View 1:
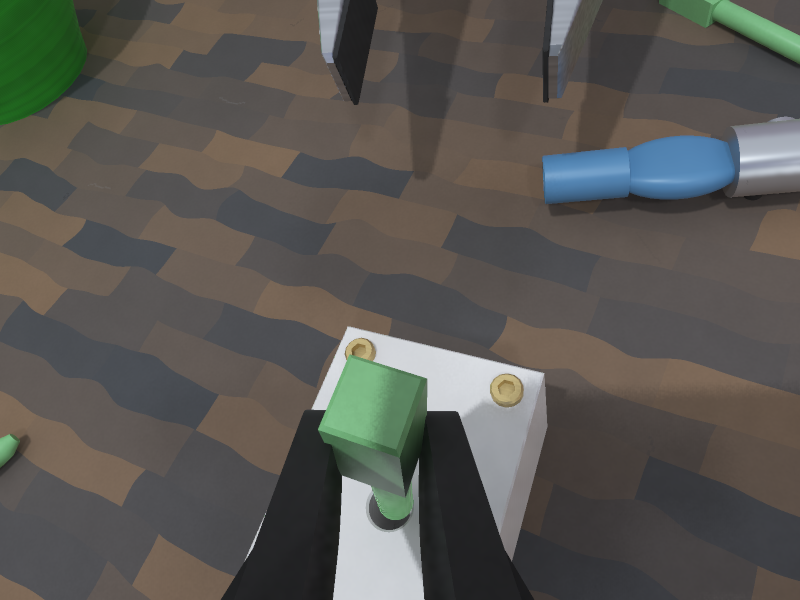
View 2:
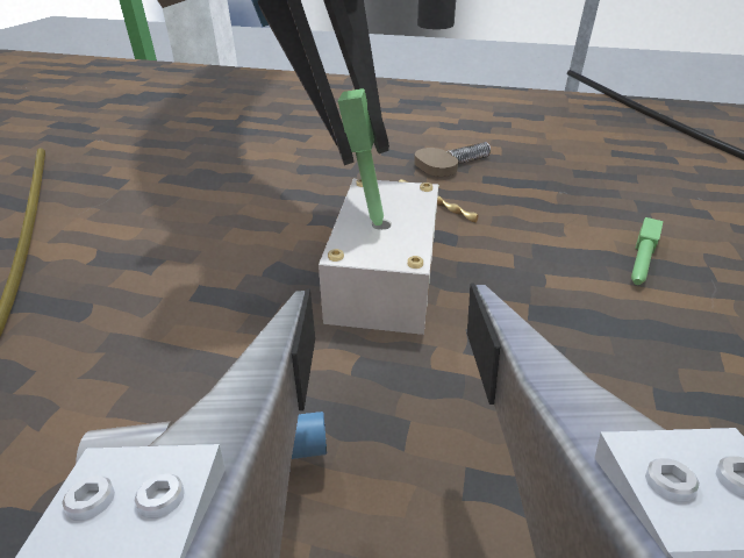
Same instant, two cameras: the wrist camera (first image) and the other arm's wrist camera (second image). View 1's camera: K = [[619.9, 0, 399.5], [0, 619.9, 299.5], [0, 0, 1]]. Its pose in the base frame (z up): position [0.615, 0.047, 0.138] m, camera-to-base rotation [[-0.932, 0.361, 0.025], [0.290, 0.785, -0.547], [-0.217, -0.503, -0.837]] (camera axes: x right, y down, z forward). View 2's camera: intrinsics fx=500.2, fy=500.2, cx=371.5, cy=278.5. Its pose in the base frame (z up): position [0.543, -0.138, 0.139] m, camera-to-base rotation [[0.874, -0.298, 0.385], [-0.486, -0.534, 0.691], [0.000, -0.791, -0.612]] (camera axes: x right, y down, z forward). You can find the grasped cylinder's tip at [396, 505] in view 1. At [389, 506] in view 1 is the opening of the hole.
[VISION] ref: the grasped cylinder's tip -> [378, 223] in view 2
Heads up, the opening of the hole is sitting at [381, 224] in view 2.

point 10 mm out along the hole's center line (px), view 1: [375, 492]
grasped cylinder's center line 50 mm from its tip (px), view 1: [375, 413]
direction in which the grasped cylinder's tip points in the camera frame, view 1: [0.04, 0.48, 0.88]
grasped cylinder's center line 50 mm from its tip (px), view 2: [353, 103]
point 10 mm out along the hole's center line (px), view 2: [381, 202]
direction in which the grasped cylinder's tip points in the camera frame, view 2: [0.19, 0.78, 0.60]
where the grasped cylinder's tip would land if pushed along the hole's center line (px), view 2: [378, 224]
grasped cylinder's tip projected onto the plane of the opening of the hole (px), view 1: [397, 506]
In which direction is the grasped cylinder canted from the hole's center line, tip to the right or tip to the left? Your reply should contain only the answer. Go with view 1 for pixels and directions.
left
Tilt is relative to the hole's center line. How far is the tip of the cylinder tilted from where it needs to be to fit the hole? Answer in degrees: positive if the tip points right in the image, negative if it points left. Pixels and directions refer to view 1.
-10°
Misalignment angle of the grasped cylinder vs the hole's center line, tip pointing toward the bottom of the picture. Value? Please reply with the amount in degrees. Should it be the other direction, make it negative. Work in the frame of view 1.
-2
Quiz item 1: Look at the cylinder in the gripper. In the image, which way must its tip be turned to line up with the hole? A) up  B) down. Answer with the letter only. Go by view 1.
B
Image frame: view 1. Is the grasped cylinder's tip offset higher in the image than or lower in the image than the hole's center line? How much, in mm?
lower, 0.1 mm
